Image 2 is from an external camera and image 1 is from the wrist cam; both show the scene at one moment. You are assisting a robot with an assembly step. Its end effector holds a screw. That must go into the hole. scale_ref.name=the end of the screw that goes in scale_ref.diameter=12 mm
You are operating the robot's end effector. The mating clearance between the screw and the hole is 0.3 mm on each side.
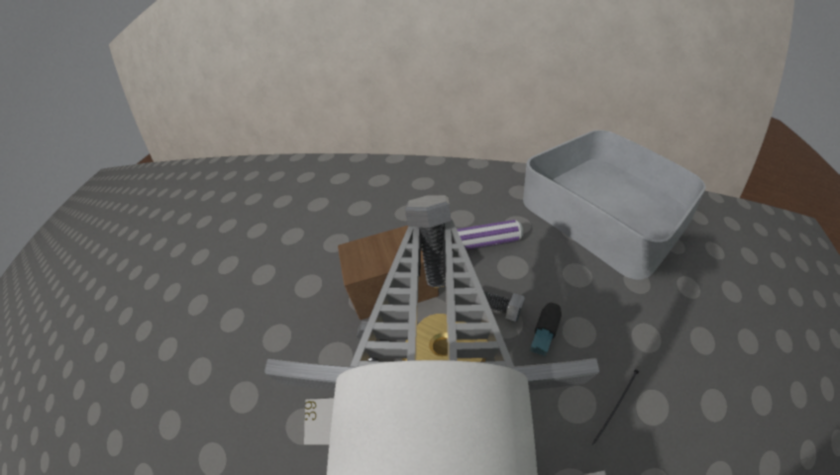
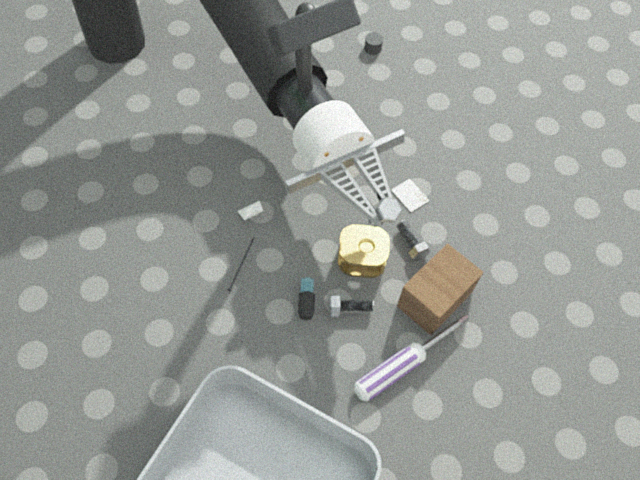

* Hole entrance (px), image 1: [442, 344]
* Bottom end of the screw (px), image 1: [439, 281]
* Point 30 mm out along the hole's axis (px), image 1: [439, 317]
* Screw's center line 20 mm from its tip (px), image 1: [433, 243]
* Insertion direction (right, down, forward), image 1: [0.08, 0.74, 0.67]
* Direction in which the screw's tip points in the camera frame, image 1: [0.14, 0.92, 0.37]
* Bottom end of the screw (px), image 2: [374, 221]
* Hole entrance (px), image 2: [366, 245]
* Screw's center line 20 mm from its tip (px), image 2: [381, 215]
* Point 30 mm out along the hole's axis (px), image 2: [370, 229]
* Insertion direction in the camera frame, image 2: [-0.03, 0.50, 0.87]
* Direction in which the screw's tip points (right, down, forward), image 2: [-0.24, 0.22, 0.94]
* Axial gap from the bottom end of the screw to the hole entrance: 53.0 mm
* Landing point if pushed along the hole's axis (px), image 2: [368, 250]
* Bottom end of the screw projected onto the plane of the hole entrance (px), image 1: [445, 336]
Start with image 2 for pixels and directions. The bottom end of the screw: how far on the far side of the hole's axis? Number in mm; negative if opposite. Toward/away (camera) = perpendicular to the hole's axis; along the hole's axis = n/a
-5.1
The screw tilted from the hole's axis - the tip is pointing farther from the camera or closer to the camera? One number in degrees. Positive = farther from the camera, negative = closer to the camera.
13.5
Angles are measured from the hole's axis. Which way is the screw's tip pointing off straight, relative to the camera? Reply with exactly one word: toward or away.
away
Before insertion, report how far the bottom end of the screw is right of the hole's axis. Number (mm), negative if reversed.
2.2
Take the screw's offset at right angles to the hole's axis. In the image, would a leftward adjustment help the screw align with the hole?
Yes
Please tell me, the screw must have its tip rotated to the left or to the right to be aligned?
To the right.
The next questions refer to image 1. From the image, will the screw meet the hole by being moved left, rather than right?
Yes
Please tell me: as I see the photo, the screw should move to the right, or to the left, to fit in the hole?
To the left
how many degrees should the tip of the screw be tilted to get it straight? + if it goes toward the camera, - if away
-20.2°
